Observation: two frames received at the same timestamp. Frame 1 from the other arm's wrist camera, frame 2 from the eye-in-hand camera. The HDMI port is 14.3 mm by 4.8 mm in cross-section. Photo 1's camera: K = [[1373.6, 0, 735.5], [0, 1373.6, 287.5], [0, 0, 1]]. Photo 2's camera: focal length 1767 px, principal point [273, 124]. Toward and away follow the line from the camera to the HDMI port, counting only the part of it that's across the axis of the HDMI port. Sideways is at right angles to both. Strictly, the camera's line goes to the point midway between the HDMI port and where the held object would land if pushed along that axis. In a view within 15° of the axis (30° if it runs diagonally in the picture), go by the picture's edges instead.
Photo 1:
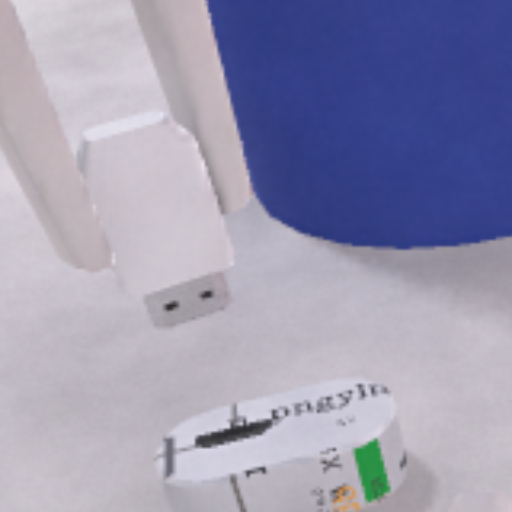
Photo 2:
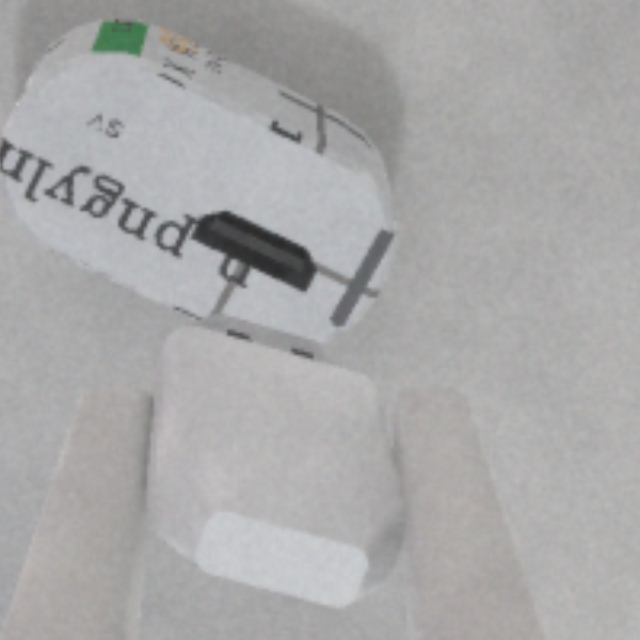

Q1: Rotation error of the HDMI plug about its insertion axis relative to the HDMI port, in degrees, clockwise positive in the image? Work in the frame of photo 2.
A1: -8.6
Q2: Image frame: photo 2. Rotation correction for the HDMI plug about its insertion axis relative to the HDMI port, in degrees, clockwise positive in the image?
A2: +8.6
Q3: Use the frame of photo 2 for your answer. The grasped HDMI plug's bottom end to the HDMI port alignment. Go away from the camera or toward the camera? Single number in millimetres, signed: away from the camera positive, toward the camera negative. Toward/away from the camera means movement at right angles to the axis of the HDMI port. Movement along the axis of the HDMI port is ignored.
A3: 1.6
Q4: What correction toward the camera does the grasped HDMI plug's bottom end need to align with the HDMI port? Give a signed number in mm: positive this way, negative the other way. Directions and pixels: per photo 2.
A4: -1.6
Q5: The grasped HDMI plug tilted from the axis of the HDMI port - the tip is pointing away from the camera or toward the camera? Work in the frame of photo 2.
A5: Away
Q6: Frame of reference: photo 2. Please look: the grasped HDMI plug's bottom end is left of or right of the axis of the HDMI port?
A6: Right
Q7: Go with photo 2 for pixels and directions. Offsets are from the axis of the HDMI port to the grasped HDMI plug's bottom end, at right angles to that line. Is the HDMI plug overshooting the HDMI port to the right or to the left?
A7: right
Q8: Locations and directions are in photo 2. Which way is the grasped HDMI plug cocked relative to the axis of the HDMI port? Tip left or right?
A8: Left
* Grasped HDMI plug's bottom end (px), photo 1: [193, 313]
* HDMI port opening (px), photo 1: [233, 434]
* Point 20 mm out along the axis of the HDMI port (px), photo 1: [206, 348]
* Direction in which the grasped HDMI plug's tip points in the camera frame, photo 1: [0.07, 0.81, 0.57]
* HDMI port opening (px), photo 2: [257, 247]
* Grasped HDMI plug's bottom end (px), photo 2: [261, 347]
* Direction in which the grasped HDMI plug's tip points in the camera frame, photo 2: [-0.05, -0.28, 0.96]
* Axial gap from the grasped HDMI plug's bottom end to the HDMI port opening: 28.7 mm
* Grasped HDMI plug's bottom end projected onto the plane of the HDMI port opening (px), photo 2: [264, 234]
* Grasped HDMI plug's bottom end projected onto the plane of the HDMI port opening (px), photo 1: [234, 439]
